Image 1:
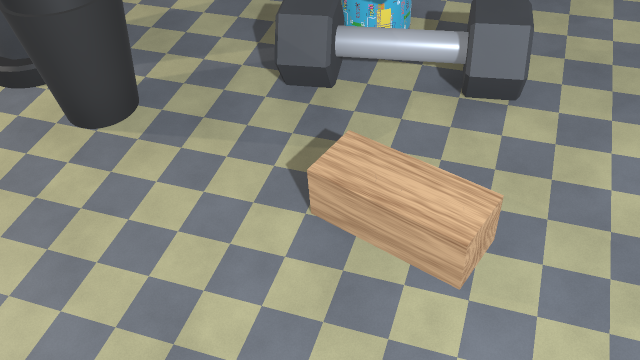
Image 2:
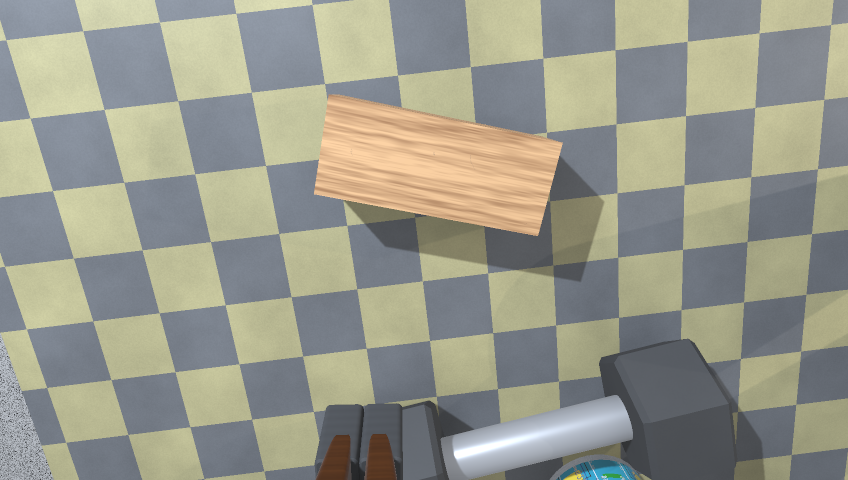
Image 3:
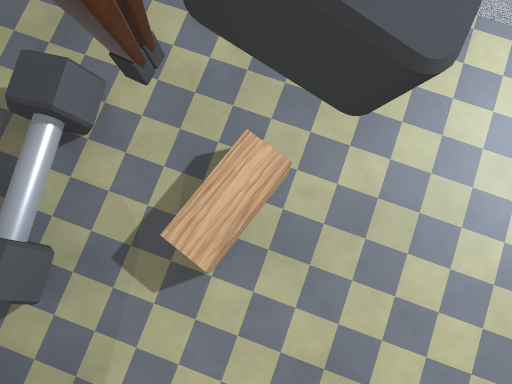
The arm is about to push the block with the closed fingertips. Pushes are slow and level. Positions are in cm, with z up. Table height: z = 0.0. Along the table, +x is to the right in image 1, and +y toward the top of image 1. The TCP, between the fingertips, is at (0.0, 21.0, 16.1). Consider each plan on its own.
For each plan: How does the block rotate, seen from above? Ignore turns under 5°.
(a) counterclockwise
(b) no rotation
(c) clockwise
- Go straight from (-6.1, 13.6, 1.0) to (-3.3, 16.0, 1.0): a
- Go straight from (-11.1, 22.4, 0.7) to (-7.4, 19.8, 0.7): b
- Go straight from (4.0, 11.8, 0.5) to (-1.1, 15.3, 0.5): b
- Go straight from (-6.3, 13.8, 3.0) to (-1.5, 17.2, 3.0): a
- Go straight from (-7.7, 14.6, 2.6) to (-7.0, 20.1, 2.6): c
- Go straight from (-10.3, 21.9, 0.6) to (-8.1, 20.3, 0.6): b
